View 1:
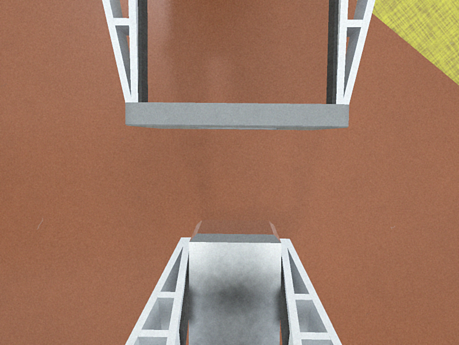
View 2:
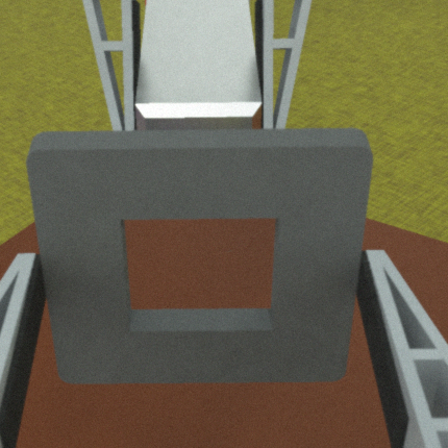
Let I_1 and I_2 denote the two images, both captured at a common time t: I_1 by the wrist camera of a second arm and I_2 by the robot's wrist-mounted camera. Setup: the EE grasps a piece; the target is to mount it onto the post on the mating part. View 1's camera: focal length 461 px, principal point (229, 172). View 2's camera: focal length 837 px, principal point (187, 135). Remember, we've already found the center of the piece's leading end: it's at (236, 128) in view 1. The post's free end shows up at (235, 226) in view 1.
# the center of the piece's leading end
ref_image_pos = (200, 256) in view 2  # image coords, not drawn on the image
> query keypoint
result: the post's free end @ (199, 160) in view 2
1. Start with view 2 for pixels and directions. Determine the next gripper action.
It's lined up and straight, so guide it straight on.
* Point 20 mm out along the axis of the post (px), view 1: (236, 155)
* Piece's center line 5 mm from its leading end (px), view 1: (236, 110)
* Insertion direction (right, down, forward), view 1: [-0.01, 1.00, 0.08]
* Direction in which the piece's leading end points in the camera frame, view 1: [-0.01, 1.00, 0.08]
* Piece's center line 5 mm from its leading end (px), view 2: (200, 277)
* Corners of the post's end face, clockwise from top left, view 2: (145, 117), (252, 116), (249, 200), (149, 201)
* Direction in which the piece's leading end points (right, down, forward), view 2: [0.00, -0.55, 0.83]
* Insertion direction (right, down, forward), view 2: [0.00, -0.55, 0.83]
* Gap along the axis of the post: 27.5 mm
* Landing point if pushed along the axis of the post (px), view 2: (199, 160)
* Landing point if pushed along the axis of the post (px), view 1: (235, 226)
